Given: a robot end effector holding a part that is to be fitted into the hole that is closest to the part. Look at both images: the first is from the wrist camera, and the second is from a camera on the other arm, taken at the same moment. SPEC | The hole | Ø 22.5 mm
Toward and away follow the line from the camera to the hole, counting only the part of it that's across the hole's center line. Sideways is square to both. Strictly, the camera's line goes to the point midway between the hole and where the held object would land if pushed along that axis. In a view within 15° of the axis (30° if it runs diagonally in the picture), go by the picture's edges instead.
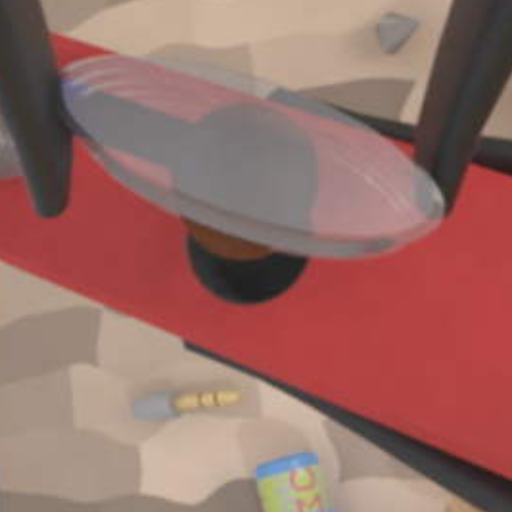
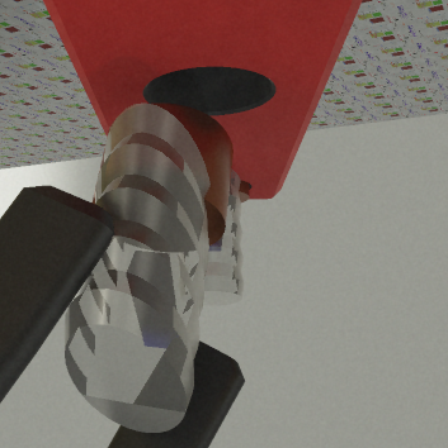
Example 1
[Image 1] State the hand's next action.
Swing the part's rear end 6 degrees down in the image and 19 degrees farther from the camera, pivoting on its tip. Move the part 6.9 mm down in the image. Then slide it straight in.

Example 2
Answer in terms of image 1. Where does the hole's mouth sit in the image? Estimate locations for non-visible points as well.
[248, 237]

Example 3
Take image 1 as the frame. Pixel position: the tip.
[243, 192]

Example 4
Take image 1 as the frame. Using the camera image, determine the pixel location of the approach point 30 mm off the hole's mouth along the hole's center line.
[179, 219]

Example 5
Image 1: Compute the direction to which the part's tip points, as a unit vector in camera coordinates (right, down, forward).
[0.09, -0.09, 0.99]

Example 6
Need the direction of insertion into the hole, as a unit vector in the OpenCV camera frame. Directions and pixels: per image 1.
[0.43, -0.08, 0.90]

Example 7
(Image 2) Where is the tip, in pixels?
[170, 141]

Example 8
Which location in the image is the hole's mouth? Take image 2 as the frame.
[208, 93]

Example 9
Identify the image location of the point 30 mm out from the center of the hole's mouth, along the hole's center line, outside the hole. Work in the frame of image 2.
[212, 260]

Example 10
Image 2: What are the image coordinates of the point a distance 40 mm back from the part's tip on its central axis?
[133, 362]

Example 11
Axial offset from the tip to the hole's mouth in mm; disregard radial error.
8.8 mm

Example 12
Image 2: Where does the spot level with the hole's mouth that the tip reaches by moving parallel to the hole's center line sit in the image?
[170, 95]

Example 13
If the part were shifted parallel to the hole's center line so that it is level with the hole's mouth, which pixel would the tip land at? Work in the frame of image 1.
[261, 199]
